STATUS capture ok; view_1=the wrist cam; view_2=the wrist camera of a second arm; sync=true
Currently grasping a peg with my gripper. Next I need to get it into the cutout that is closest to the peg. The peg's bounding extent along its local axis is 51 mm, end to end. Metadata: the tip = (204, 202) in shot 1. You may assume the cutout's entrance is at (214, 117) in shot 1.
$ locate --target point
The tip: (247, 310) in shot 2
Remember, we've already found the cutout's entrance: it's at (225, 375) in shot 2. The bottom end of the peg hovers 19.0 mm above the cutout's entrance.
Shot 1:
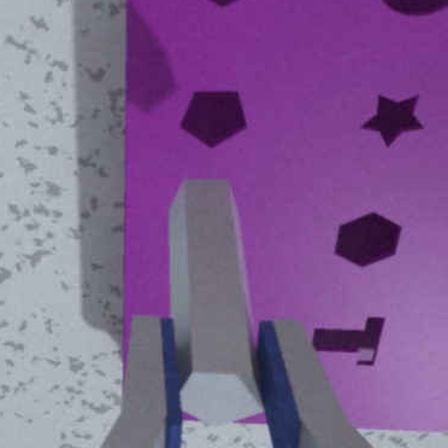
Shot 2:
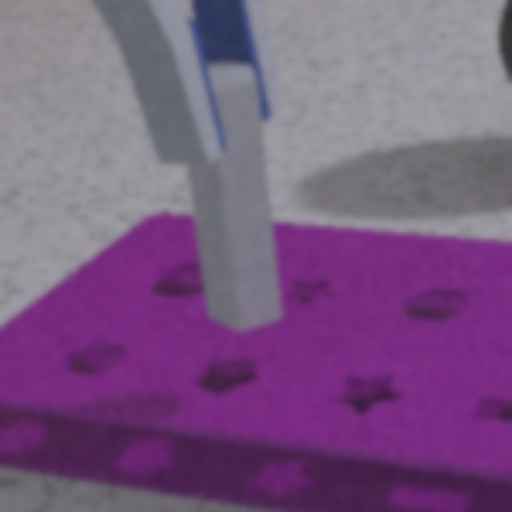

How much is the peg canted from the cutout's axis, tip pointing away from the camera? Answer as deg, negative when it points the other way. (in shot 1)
-6

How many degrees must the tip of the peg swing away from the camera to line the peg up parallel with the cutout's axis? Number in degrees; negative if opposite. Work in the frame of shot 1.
+6

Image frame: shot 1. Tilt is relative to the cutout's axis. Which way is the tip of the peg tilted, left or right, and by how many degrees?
Right, 3 degrees

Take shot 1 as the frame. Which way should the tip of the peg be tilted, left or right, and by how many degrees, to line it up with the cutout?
Left, 3 degrees

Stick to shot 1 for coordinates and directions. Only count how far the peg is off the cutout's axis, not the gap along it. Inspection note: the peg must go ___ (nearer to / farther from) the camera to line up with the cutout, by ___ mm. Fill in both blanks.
Nearer to, 10.6 mm

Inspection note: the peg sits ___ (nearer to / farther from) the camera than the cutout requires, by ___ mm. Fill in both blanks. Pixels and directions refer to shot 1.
Farther from, 10.6 mm

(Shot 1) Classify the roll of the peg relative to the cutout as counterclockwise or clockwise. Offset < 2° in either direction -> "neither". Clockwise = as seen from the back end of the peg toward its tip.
neither
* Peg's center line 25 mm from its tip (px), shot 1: (210, 285)
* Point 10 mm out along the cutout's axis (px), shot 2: (216, 335)
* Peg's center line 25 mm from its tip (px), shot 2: (234, 202)
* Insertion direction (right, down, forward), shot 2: [0.07, 0.83, 0.56]
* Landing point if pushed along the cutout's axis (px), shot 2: (263, 388)
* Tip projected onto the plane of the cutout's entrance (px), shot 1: (197, 159)
